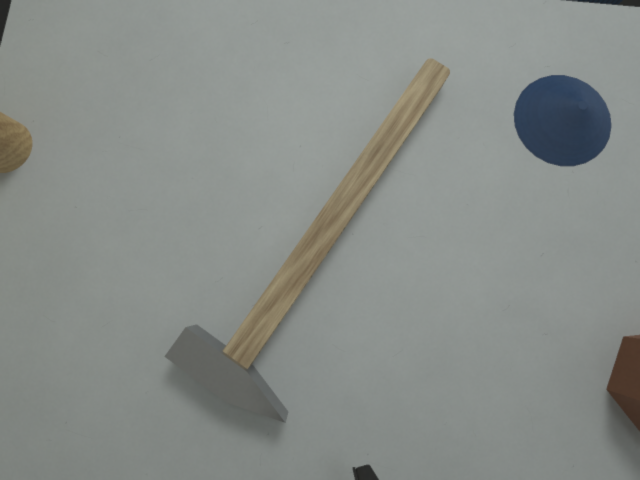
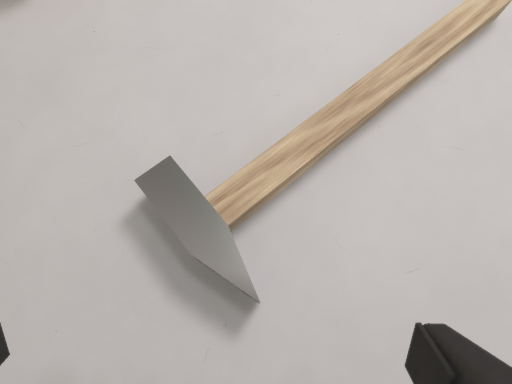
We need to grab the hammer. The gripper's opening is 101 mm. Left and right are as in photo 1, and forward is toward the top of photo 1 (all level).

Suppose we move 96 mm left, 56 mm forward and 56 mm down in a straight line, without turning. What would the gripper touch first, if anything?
Nothing
